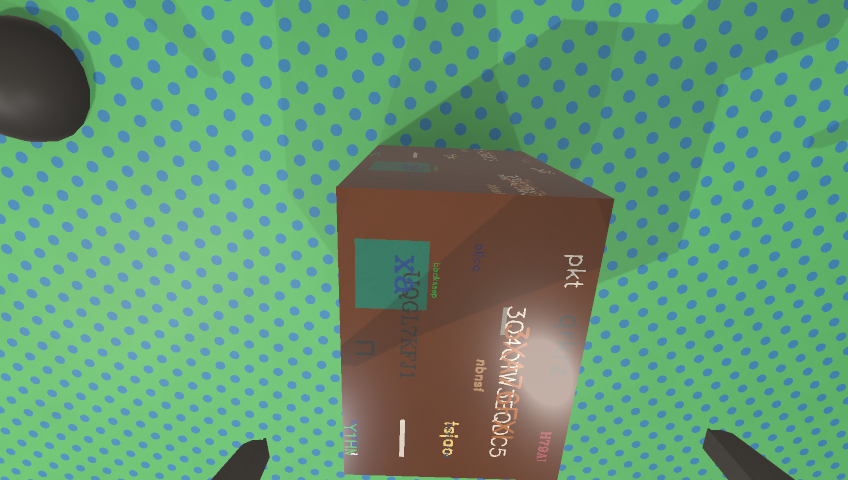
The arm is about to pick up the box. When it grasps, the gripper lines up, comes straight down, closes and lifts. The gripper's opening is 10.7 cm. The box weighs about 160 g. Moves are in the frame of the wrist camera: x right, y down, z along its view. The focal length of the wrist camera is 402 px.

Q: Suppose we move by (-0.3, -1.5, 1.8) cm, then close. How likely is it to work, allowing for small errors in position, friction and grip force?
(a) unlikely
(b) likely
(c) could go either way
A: c
